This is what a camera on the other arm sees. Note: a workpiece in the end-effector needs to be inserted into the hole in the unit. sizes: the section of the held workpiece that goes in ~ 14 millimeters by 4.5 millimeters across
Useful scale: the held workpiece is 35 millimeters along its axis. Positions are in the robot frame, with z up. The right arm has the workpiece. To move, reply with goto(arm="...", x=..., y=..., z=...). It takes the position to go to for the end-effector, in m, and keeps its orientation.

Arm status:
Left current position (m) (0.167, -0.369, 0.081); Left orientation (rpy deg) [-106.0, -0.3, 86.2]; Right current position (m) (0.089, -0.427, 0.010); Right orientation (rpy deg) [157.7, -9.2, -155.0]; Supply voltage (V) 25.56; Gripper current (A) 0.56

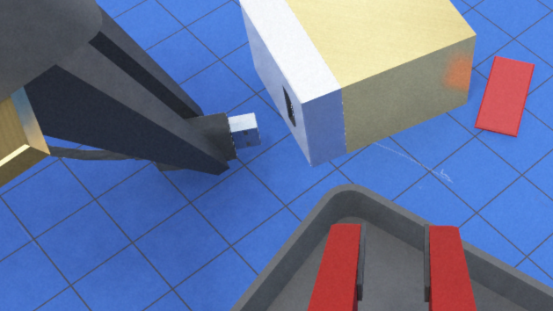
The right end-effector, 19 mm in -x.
goto(arm="right", x=0.070, y=-0.427, z=0.010)
